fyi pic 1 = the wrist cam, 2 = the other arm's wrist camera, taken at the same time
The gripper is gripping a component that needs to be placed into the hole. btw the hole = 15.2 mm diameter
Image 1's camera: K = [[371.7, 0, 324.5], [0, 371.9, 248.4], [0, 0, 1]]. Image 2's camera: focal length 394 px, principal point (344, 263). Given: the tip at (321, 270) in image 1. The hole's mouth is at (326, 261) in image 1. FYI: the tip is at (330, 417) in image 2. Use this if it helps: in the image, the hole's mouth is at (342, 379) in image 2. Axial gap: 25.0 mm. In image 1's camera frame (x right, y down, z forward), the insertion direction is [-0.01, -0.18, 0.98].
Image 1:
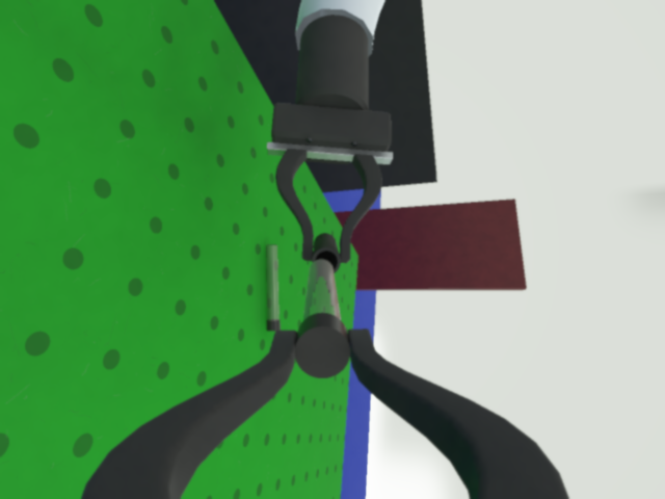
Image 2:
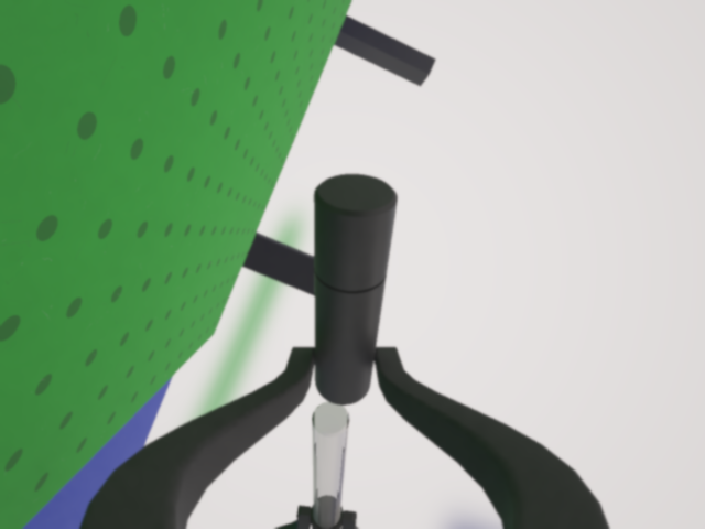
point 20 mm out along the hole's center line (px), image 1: (327, 268)
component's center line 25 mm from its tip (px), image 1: (321, 281)
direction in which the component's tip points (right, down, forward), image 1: [-0.01, -0.18, 0.98]
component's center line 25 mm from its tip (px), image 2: (329, 448)
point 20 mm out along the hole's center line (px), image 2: (340, 411)
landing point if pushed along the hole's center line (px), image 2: (332, 378)
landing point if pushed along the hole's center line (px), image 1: (321, 262)
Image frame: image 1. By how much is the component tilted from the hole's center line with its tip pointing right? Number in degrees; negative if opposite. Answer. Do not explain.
0
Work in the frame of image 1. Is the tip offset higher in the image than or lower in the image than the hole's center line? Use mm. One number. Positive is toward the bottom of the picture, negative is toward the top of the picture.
+0.2
